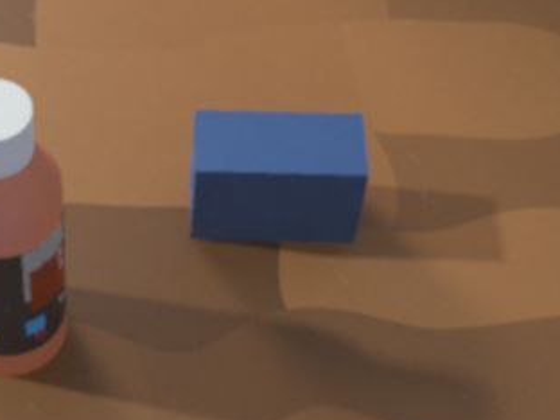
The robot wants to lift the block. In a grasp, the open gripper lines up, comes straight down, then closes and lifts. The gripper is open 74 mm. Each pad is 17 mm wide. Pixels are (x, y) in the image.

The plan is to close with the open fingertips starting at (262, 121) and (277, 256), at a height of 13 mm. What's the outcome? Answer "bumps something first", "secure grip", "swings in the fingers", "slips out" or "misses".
secure grip
